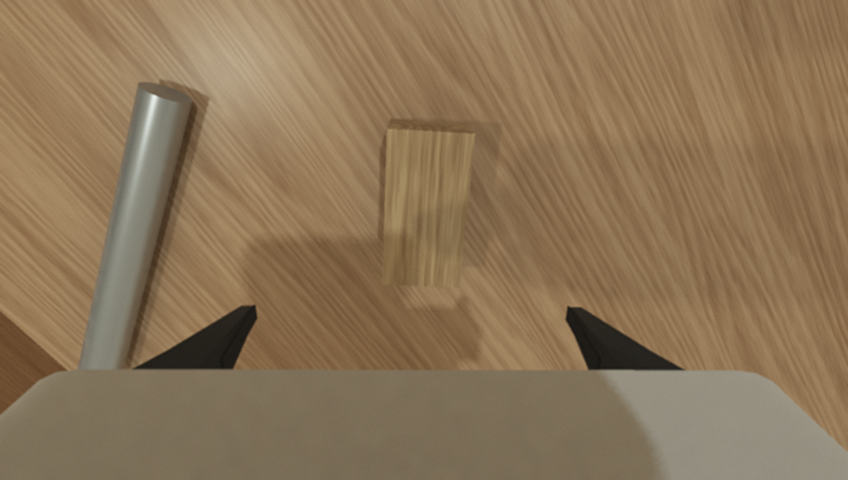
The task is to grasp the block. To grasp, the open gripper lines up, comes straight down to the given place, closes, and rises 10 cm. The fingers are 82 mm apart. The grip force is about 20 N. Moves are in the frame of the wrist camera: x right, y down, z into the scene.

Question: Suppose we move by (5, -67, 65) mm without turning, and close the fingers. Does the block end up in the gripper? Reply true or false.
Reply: false

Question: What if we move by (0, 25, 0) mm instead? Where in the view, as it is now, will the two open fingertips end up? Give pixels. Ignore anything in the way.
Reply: (256, 406) and (566, 406)

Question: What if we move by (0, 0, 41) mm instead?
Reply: (297, 294) and (531, 295)

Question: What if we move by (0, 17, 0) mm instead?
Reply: (256, 374) and (566, 374)

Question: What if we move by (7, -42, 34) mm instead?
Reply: (314, 171) and (557, 173)

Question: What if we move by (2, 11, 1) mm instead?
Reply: (266, 353) and (572, 354)

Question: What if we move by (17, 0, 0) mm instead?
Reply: (322, 311) and (630, 312)

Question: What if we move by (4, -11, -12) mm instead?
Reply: (254, 271) and (596, 273)

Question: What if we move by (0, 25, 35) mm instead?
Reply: (292, 370) and (535, 370)
